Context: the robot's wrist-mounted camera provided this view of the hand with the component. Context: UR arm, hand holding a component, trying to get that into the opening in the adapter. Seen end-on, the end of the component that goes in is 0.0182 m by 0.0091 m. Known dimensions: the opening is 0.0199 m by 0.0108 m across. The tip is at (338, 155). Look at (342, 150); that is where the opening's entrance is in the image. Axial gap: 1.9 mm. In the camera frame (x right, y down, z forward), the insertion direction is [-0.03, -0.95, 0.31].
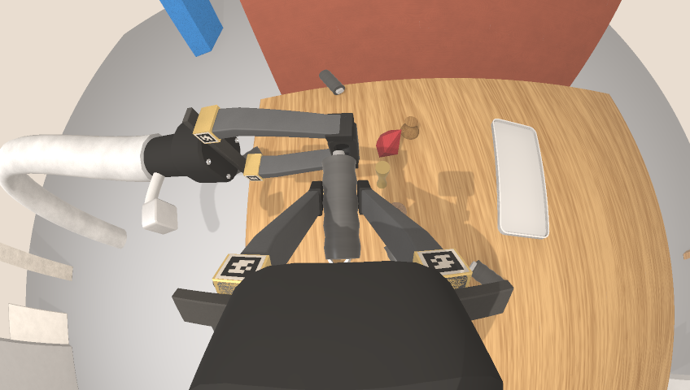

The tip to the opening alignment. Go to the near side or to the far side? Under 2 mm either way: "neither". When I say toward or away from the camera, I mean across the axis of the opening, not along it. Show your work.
Tip at (338, 155), opening at (342, 150)
Gap along the axis ≈ 1.9 mm
Pushed straight in, it lands at (338, 152)
Its miss has a component of 2.2 px to the far side
Scale that way ≈ 0.6 px/mm
Offset = 2.2 / 0.6 = 3.7 mm
Answer: near side
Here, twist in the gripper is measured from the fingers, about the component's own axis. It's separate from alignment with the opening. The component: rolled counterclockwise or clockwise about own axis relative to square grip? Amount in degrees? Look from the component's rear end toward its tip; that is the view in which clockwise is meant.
0°
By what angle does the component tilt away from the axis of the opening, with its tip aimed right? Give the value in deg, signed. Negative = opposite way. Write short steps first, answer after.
Tip at (338, 155)
50 mm back along its center line: (341, 218)
If it were straight, that would be at (339, 217)
The difference has a component of 1.2 px right
At about 1.4 px/mm, that's 1.2 / 1.4 = 0.9 mm
Its rear end leans asin(0.9 / 50) = 1° that way, so its tip points left
Answer: -1
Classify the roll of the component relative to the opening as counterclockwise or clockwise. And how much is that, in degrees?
clockwise, 6°
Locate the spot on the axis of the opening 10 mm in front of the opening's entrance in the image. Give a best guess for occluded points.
(342, 162)
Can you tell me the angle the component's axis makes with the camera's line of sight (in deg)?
65°
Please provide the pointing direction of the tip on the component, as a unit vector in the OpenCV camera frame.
[-0.04, -0.96, 0.28]
